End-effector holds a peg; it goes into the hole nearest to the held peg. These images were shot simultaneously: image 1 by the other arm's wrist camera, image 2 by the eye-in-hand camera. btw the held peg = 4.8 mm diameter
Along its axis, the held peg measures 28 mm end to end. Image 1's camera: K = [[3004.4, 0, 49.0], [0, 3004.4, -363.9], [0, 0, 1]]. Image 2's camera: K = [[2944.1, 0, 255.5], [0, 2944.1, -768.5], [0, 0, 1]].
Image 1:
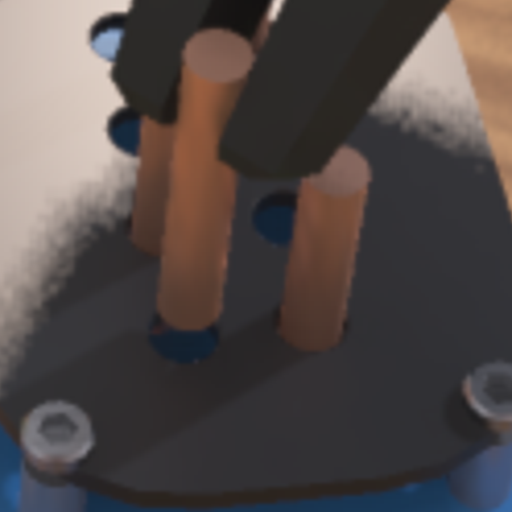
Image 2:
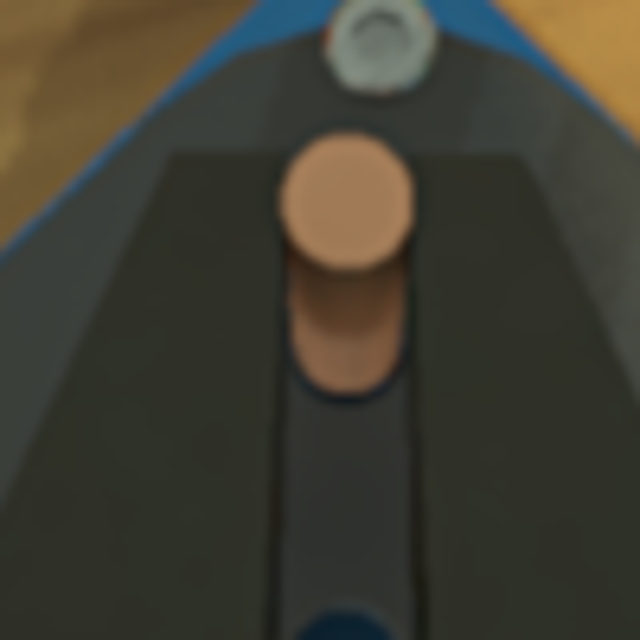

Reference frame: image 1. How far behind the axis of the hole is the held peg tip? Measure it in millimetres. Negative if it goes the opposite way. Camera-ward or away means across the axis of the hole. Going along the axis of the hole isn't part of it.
0
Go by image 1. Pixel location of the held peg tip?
[188, 304]
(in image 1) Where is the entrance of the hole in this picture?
[183, 331]
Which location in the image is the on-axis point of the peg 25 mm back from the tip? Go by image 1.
[215, 86]
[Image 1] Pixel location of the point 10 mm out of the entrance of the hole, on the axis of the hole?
[193, 249]
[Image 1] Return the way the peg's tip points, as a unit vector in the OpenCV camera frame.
[-0.04, 0.75, 0.66]
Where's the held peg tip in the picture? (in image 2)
[347, 336]
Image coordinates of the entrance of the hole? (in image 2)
[347, 341]
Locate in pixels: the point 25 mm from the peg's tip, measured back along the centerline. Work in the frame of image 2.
[347, 219]
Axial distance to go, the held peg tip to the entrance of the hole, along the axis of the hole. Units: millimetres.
3 mm
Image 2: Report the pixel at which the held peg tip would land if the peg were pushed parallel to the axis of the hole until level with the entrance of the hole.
[347, 347]
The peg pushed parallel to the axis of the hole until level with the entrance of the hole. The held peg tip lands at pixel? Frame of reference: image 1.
[185, 329]
